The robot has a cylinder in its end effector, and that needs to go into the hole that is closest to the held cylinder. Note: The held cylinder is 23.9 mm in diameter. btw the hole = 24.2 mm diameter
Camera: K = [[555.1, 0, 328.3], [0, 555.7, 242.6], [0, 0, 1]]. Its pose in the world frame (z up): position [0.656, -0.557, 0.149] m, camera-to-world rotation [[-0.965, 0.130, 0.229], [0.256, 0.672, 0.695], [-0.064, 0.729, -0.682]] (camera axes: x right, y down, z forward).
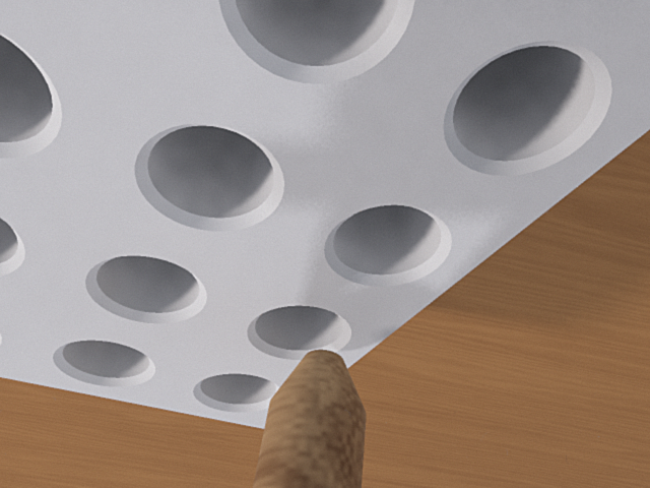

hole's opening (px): (299, 334)
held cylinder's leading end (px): (324, 360)
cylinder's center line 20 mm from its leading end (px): (314, 433)
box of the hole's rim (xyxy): [254, 310, 343, 356]
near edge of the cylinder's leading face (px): (324, 349)
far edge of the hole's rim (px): (300, 356)
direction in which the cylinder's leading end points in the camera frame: [0.11, -0.73, 0.68]
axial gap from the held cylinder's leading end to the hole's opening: 8.0 mm
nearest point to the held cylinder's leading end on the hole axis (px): (299, 361)
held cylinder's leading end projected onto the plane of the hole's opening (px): (323, 333)
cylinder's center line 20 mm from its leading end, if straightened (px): (325, 436)

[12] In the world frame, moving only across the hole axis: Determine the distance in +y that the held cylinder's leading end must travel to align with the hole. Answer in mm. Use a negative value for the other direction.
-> -1.5

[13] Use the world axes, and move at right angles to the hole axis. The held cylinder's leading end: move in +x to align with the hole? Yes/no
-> yes

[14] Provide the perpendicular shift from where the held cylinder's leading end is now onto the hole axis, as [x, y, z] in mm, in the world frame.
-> [6.4, -1.5, 0.6]

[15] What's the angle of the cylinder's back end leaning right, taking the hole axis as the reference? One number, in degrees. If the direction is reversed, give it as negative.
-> -8

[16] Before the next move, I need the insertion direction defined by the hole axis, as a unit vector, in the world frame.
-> [0.07, -0.07, -0.99]

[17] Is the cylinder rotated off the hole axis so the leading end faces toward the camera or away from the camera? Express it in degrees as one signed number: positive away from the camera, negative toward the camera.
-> +3
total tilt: 8 degrees
